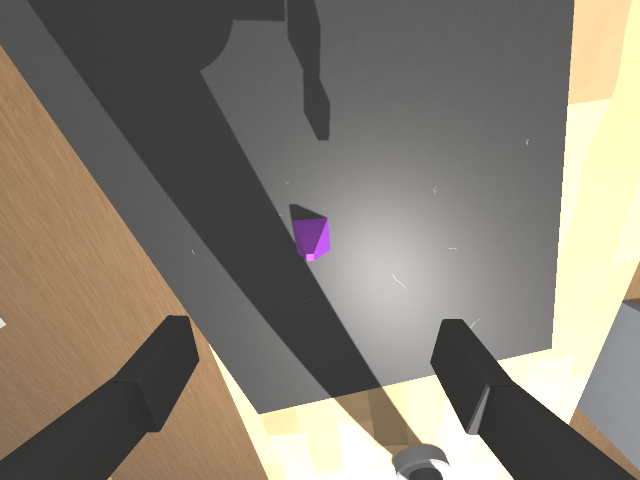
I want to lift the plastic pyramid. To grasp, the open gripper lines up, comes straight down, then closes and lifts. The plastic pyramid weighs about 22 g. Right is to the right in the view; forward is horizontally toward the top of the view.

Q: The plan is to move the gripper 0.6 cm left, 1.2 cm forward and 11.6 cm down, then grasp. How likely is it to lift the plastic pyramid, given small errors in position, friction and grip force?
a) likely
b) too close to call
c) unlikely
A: b
